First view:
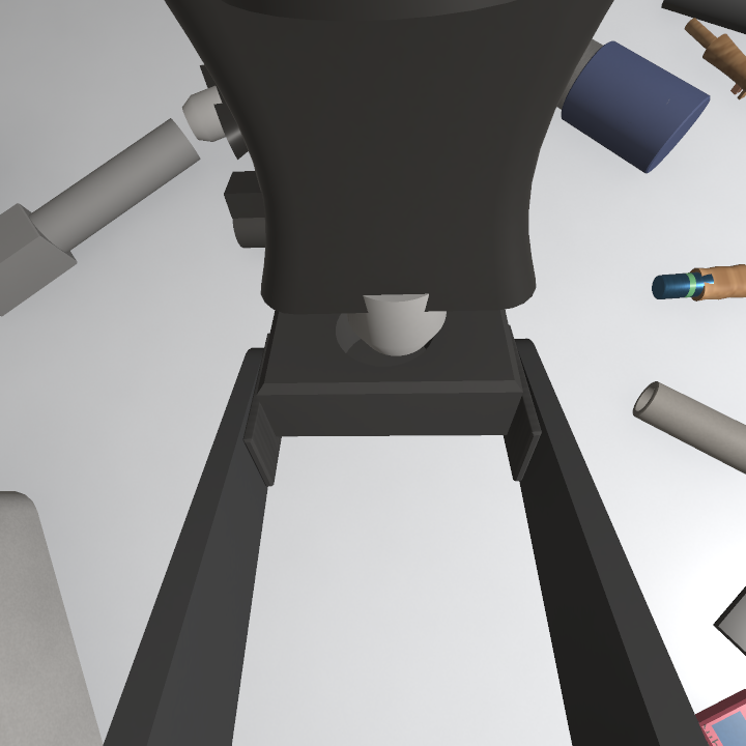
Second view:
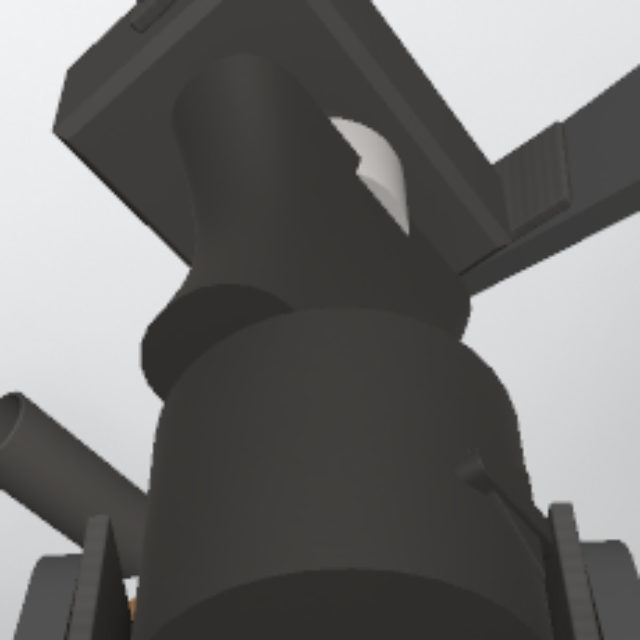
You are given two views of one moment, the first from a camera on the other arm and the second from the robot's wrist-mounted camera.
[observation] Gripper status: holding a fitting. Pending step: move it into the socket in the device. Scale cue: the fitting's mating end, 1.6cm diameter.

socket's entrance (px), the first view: [384, 327]
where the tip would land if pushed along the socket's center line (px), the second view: [328, 148]
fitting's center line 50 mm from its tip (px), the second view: [336, 486]

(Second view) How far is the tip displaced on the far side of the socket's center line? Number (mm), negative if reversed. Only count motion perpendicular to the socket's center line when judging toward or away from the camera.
-4.5
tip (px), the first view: [396, 329]
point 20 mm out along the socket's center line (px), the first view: [380, 235]
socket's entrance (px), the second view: [310, 186]
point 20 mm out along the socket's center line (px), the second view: [310, 290]
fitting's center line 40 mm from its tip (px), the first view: [392, 55]
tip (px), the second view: [329, 168]
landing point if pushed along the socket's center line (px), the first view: [396, 345]
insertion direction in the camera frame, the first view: [0.05, 0.60, 0.80]

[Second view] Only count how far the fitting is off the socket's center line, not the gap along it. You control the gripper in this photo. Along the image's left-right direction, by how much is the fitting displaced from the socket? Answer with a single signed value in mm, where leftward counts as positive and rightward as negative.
-2.2 mm

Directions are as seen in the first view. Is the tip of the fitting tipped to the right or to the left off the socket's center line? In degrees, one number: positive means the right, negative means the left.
0
